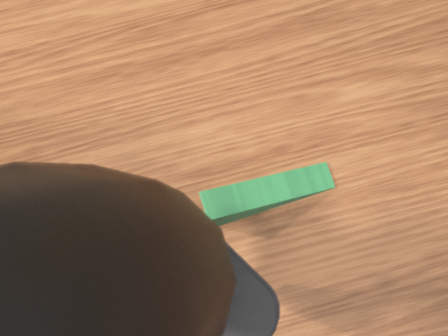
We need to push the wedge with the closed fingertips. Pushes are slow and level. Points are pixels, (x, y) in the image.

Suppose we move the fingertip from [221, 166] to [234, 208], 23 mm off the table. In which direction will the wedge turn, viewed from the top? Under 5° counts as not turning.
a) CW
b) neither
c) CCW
c
